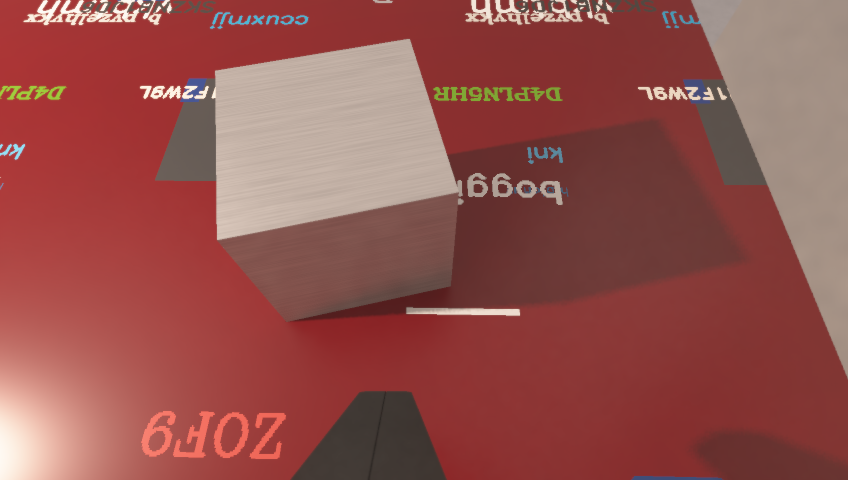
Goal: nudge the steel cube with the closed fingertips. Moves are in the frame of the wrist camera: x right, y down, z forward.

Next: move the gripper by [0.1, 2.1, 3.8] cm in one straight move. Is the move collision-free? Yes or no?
Yes

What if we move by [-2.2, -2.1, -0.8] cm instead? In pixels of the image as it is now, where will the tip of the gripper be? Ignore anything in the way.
[271, 313]

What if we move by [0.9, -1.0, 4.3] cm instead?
[427, 322]
